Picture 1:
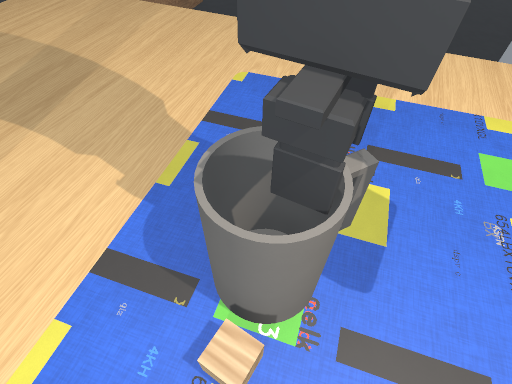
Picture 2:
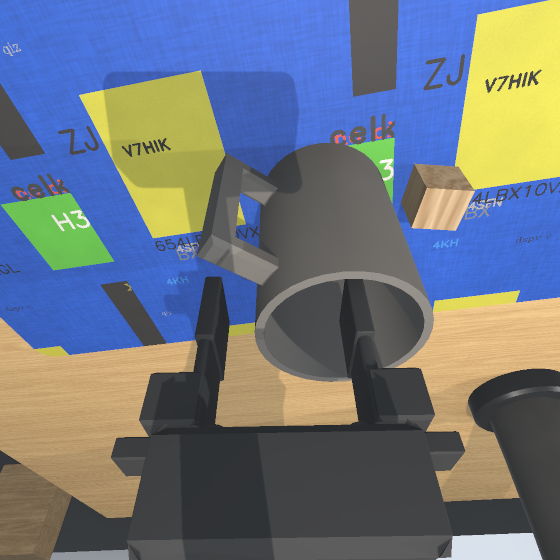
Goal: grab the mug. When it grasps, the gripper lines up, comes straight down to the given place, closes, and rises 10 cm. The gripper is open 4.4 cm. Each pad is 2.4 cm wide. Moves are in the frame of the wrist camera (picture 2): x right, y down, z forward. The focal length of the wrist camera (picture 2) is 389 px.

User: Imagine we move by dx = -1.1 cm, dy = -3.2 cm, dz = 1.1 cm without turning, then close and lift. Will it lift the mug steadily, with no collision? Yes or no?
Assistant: No

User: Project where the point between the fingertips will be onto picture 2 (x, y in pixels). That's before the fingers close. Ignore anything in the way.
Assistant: (257, 219)

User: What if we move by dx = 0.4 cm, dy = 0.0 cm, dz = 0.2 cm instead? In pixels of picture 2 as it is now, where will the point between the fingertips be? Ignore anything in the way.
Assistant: (293, 299)

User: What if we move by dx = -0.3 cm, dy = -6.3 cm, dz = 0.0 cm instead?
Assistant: (276, 133)
